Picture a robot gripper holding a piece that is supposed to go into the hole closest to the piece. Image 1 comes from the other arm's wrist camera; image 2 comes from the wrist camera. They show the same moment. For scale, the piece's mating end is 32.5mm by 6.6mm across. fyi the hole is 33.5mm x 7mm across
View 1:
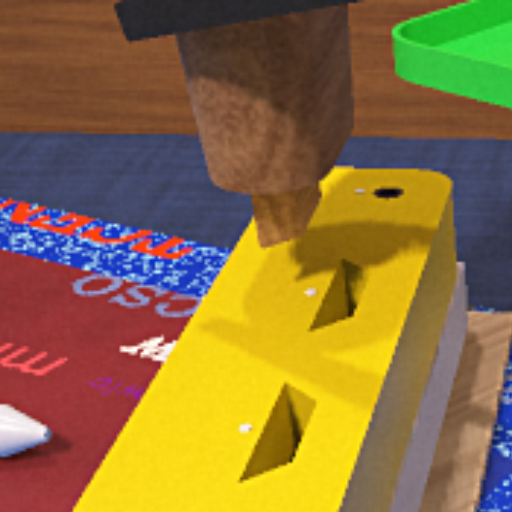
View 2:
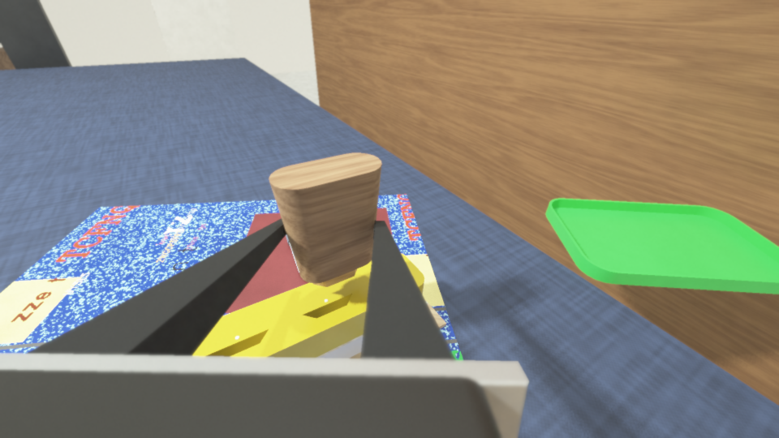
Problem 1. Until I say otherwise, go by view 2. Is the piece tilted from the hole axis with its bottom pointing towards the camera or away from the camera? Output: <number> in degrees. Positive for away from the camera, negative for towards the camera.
-1
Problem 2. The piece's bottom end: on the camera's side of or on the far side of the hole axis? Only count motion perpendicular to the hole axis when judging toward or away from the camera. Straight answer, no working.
far side
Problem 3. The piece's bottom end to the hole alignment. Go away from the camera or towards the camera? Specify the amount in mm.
towards, 13.5 mm
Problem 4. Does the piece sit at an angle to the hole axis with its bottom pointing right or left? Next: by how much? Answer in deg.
0°
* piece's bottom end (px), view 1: (295, 217)
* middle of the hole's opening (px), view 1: (343, 293)
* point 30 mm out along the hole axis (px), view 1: (325, 133)
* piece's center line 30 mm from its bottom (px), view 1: (271, 53)
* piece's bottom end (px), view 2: (338, 278)
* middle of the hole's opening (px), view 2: (330, 307)
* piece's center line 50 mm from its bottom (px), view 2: (332, 212)
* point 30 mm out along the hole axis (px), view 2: (325, 272)
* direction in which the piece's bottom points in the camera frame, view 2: [-0.02, 0.83, 0.56]
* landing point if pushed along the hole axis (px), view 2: (339, 289)
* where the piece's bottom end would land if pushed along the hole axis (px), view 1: (302, 268)
